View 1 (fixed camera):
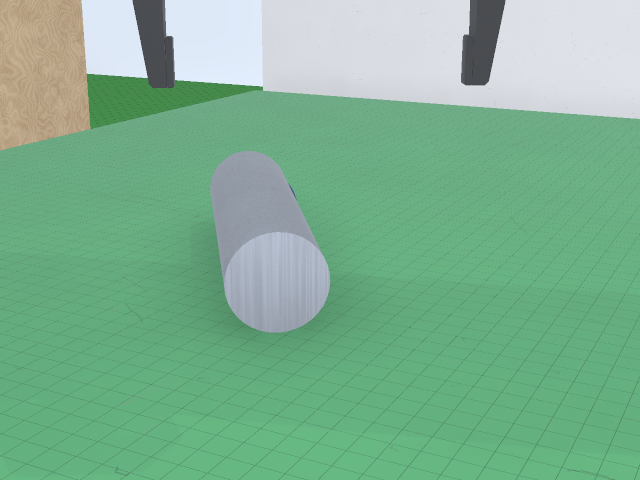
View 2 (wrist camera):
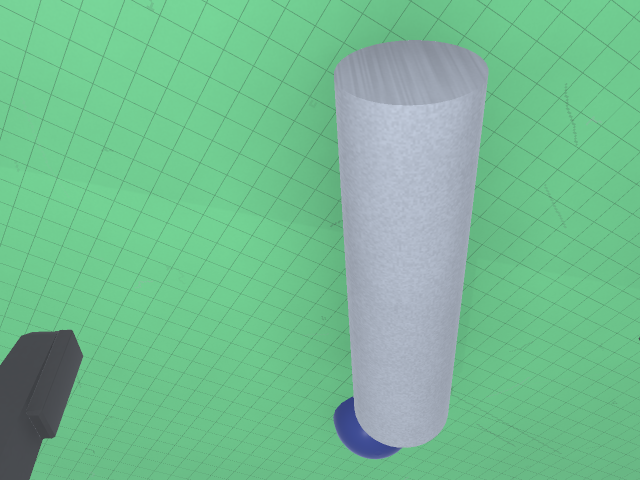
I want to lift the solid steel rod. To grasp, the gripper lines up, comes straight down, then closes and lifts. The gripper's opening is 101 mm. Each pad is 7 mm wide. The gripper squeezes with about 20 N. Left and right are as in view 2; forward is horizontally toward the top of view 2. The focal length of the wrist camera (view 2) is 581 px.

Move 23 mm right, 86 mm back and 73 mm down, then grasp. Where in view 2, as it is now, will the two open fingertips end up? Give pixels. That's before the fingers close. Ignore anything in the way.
[259, 338] and [531, 329]

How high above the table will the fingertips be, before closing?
11 mm

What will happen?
It swings in the fingers, since they grip too far from its center of mass.

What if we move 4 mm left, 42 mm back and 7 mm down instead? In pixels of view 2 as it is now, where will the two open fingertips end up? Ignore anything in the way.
[118, 438] and [549, 423]

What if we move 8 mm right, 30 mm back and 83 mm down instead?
[201, 201] and [514, 194]
